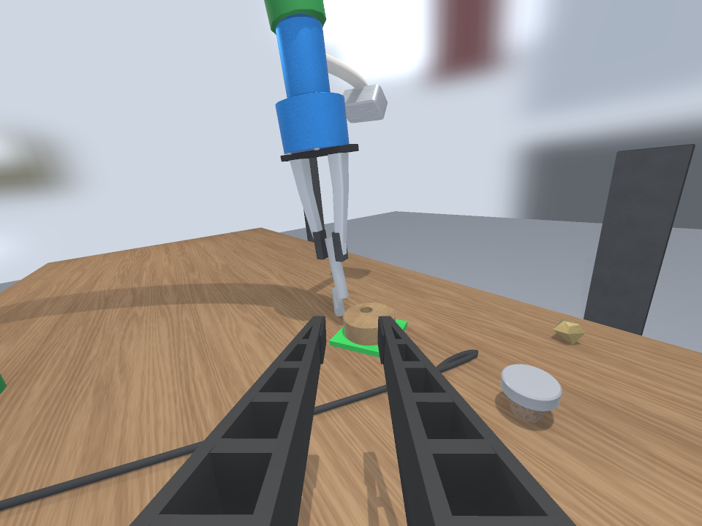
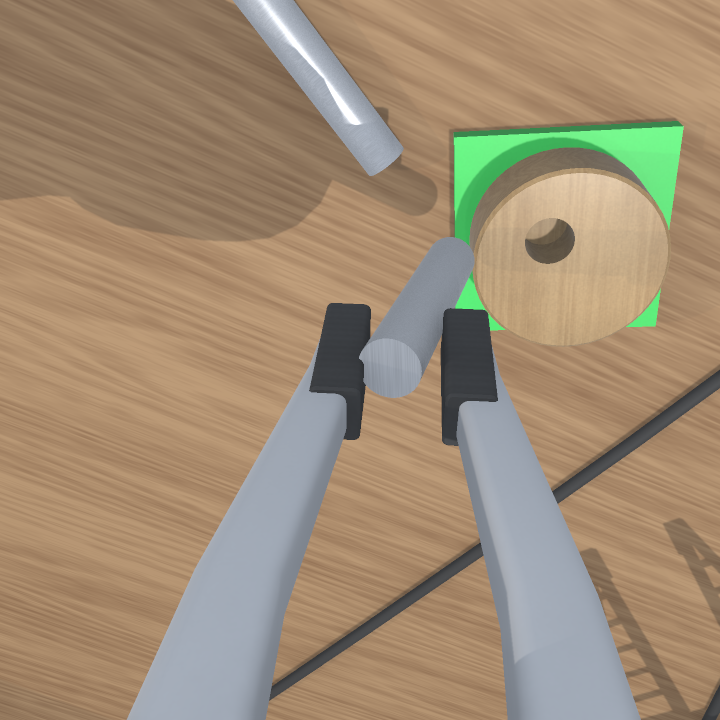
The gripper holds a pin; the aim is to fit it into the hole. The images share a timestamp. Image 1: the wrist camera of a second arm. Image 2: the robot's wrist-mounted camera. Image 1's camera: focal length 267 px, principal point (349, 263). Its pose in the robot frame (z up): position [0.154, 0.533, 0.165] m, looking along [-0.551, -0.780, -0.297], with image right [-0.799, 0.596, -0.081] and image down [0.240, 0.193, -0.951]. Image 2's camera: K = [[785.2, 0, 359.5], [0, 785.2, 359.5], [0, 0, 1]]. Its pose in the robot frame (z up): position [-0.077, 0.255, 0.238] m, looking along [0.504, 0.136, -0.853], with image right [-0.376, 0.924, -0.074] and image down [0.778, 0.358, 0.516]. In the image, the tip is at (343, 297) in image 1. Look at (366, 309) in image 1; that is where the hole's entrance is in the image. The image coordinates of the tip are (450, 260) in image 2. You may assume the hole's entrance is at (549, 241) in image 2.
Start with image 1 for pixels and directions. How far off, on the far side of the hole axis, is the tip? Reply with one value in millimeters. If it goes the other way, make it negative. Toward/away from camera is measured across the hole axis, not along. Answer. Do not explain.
13.6
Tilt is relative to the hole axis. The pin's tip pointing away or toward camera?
toward
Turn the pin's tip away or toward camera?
away
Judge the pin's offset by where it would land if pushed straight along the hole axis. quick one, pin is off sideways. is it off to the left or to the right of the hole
to the left
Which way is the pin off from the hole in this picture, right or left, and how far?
Left, 24.7 mm
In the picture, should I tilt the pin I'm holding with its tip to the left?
Yes
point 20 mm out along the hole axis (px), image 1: (365, 293)
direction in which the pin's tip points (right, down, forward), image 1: [0.21, 0.97, 0.11]
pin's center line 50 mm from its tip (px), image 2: (411, 330)
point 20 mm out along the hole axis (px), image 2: (559, 270)
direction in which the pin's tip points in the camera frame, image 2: [0.27, -0.42, 0.86]
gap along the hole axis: 11.3 mm
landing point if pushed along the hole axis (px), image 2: (449, 243)
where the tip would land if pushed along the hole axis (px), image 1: (344, 306)
